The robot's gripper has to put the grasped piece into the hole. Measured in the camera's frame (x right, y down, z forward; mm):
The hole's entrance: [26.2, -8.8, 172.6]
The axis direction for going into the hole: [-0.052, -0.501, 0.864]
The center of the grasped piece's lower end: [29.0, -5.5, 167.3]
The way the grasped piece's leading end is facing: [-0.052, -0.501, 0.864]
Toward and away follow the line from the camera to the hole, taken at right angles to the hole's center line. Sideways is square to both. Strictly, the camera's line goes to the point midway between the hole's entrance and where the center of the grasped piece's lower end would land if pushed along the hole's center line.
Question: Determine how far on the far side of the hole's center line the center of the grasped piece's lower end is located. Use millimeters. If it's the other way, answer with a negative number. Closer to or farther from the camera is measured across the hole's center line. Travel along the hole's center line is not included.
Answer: 1.2

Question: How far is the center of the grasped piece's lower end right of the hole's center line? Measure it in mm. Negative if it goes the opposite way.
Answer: 2.1

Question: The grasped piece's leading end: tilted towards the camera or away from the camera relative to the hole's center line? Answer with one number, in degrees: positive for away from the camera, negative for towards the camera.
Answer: 0
